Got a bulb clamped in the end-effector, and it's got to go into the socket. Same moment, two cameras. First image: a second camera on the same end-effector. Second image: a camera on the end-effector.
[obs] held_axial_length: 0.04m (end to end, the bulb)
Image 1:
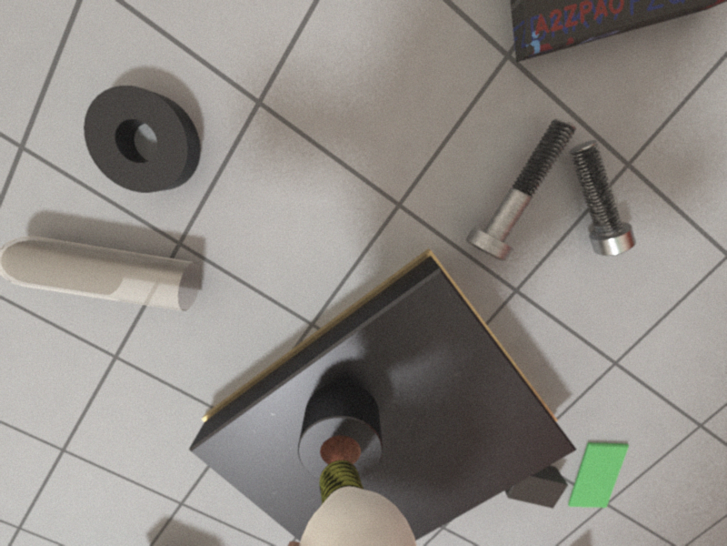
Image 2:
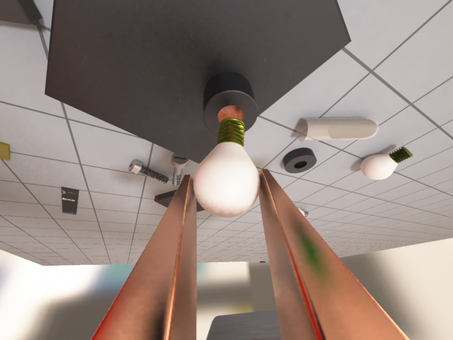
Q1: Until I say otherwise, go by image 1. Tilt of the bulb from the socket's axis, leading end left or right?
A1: Left
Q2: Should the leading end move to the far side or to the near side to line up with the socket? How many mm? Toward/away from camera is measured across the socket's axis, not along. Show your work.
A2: Image 1: leading end at (338, 478), socket at (340, 451)
Image 2: leading end at (232, 125), socket at (230, 117)
Let g be the gap along the axis, d the offset away from image 1's camera, and s the offset to the right in image 1
s ≈ -0.1 mm
In image 1 it looks 6.8 mm out along the axis: 0.72 g + 0.7 d = 6.8
In image 2 it looks 3.6 mm out along the axis: 0.62 g - 0.79 d - 0.03 s = 3.6
Solving: g = 7.9 mm, d = 1.6 mm
Answer: Near side, 1.6 mm
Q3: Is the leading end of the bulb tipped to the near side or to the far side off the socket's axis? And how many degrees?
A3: Far side, 14 degrees
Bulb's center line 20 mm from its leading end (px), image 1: (351, 534)
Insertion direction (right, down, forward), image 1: [-0.02, -0.30, 0.95]
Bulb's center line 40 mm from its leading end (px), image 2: (223, 216)
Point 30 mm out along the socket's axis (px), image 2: (237, 166)
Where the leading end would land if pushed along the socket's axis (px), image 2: (230, 114)
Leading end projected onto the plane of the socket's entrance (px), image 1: (339, 455)
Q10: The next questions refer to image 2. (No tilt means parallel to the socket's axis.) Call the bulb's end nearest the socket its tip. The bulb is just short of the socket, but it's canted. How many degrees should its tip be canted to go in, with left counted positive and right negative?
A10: +11°
